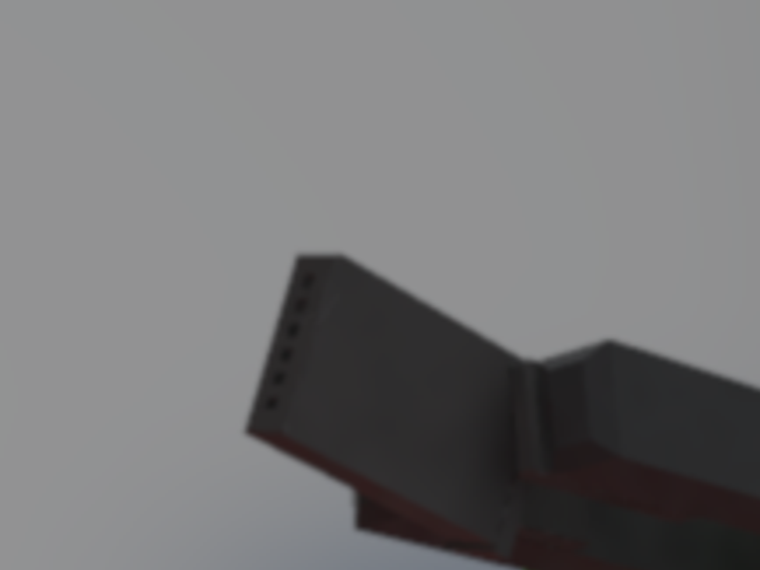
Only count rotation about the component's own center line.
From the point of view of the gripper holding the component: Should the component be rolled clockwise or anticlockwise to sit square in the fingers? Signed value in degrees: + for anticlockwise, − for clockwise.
-18

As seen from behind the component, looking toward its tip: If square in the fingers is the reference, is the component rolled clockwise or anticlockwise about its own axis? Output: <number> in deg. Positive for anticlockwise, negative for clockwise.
+18

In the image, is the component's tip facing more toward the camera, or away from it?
toward

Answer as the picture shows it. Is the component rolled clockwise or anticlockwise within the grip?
clockwise

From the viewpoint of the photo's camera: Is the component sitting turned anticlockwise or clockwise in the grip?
clockwise
